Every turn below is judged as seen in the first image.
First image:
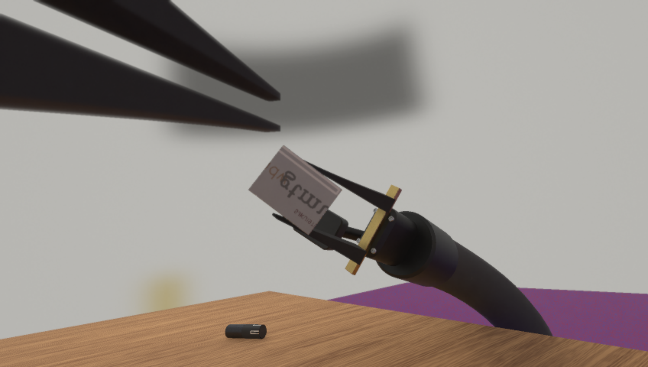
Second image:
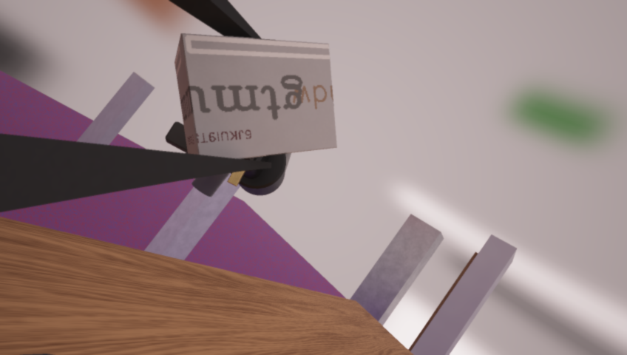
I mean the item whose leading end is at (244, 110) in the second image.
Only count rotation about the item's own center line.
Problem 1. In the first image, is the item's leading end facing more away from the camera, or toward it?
Toward
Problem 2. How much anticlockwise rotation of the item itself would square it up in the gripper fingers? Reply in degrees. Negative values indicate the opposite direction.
8
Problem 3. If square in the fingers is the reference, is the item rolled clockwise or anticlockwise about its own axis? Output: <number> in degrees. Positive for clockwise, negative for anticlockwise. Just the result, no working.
8
